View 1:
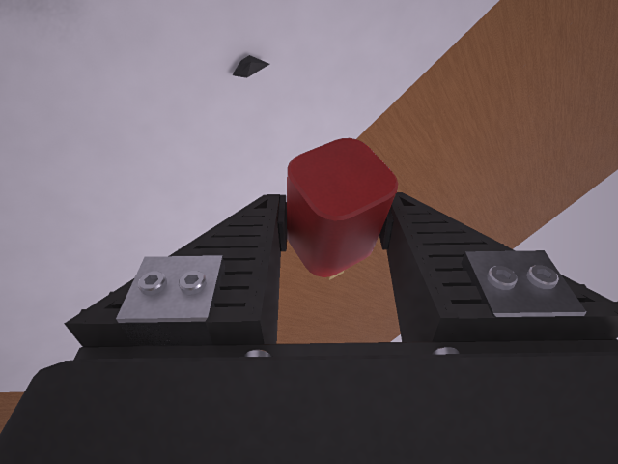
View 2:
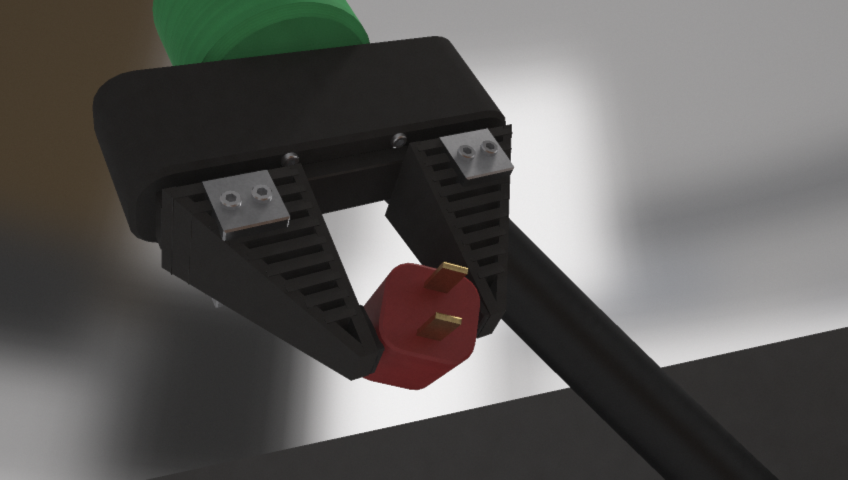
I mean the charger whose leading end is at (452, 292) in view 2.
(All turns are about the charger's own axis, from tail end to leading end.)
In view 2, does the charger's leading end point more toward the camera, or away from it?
toward

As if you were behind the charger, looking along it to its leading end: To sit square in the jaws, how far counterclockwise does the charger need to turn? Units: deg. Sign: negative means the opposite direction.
-31

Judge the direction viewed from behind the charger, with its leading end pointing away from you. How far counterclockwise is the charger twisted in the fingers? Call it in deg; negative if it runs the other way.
31

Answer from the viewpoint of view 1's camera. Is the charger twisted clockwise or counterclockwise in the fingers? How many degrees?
counterclockwise, 31°

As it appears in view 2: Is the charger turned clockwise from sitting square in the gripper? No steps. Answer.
yes
